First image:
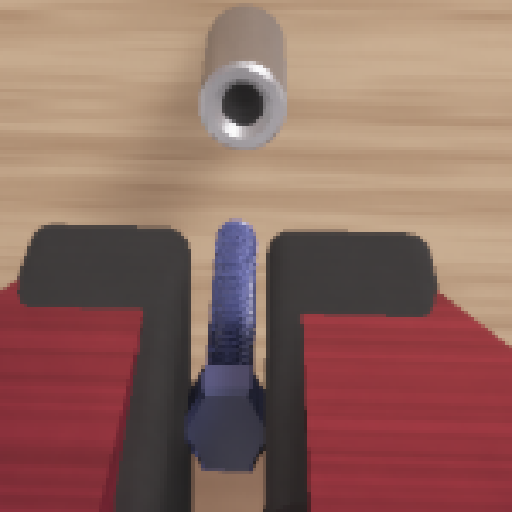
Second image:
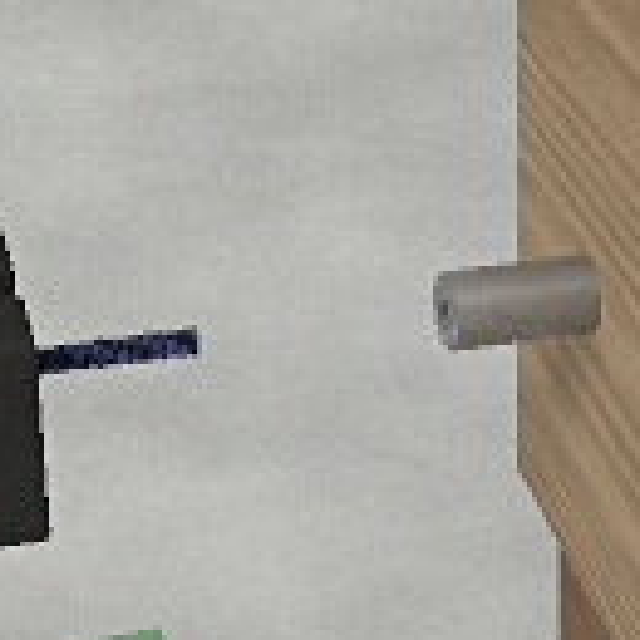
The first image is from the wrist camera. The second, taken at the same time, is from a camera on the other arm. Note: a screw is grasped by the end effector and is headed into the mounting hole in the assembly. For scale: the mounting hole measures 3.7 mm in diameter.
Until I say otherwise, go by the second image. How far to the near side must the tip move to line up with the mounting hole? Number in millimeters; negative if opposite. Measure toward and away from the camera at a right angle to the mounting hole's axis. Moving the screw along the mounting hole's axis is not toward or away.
0

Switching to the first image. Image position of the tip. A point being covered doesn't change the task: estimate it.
x=236, y=239

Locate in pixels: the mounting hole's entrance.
x=242, y=108

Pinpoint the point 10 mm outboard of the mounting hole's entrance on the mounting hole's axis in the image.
x=239, y=161

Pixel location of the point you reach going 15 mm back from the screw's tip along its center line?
x=230, y=364

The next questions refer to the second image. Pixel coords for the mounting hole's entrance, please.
x=442, y=312

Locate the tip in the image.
x=197, y=341

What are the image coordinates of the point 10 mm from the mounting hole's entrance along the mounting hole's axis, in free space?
x=337, y=325

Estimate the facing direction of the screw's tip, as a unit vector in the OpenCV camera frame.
[0.93, -0.11, 0.36]

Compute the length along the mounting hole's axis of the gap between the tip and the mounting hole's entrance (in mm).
23

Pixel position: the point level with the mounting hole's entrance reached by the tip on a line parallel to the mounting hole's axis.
x=442, y=309

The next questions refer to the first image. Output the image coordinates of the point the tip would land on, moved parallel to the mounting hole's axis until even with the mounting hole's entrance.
x=243, y=104
